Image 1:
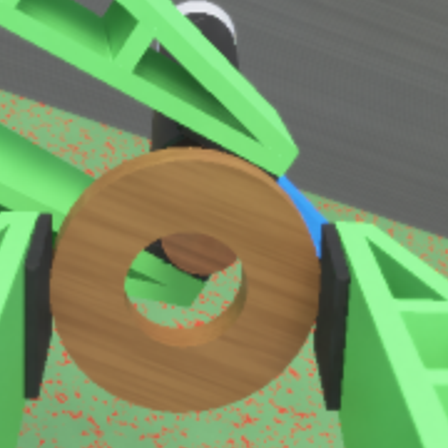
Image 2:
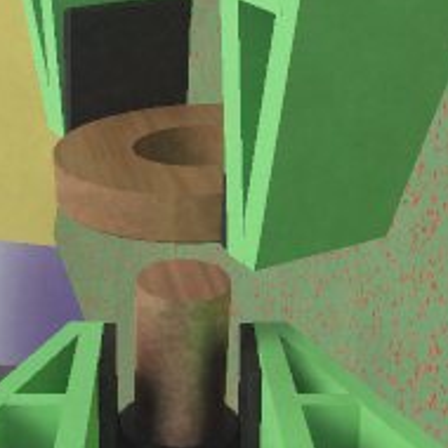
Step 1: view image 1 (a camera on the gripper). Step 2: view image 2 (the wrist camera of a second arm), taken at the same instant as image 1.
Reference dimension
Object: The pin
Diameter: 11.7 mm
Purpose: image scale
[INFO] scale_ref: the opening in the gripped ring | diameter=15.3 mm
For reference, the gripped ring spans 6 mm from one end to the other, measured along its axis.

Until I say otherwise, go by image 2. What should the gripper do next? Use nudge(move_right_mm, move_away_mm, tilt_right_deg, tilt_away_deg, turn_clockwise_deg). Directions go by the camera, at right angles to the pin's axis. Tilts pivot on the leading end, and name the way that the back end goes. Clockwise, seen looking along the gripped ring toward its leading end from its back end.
nudge(-1.5, 2.4, 4, -3, 0)
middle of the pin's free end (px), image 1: (203, 235)
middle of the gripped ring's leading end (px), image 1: (182, 273)
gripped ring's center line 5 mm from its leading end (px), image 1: (185, 288)
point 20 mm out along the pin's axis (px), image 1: (205, 297)
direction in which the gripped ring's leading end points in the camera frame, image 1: [-0.05, -0.28, 0.96]
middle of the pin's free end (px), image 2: (184, 279)
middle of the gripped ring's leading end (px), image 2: (199, 189)
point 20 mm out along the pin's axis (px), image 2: (189, 126)
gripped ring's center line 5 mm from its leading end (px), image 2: (198, 149)
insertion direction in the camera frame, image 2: [-0.02, 0.91, 0.41]
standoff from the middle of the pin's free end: 13.1 mm
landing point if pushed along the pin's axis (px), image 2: (195, 289)
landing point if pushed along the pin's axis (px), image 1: (182, 234)
